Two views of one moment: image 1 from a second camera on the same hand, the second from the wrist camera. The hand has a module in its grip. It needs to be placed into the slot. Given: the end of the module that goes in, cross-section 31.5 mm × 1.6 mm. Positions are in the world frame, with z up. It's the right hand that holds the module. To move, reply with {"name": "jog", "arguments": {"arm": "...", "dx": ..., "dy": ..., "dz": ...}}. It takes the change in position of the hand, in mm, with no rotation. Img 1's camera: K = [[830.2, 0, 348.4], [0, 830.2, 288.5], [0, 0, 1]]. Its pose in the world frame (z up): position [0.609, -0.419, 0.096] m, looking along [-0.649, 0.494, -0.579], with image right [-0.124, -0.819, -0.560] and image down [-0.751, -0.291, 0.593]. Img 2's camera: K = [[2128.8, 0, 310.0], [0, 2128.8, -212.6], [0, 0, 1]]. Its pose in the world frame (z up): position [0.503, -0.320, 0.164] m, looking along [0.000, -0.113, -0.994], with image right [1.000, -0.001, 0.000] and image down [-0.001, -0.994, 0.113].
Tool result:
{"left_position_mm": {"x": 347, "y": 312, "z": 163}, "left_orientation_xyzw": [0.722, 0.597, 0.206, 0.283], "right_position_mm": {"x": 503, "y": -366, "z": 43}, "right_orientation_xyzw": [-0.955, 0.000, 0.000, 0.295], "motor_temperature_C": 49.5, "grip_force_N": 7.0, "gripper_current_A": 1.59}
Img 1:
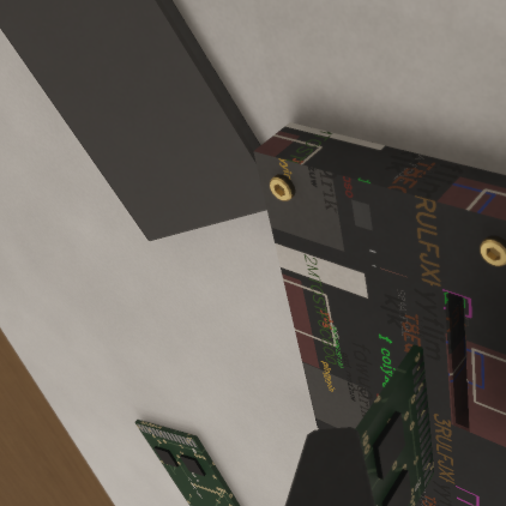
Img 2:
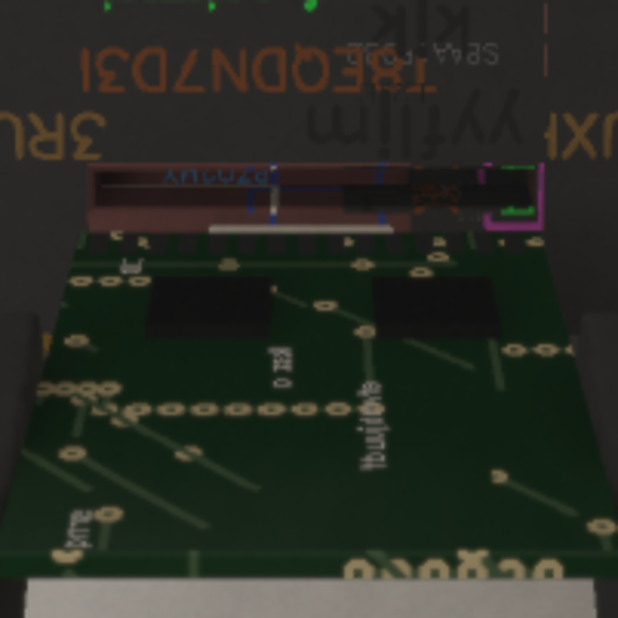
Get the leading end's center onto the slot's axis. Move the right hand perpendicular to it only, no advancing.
{"name": "jog", "arguments": {"arm": "right", "dx": 0, "dy": 0, "dz": 0}}
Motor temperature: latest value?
49.5 C
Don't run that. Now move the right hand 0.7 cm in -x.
{"name": "jog", "arguments": {"arm": "right", "dx": -7, "dy": 0, "dz": 0}}
